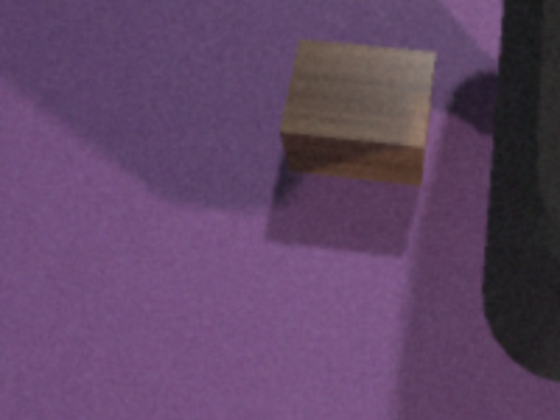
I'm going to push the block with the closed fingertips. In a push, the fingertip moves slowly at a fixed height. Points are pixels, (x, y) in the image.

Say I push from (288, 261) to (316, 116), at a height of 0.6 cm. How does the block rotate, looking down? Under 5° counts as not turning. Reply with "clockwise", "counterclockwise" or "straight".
clockwise
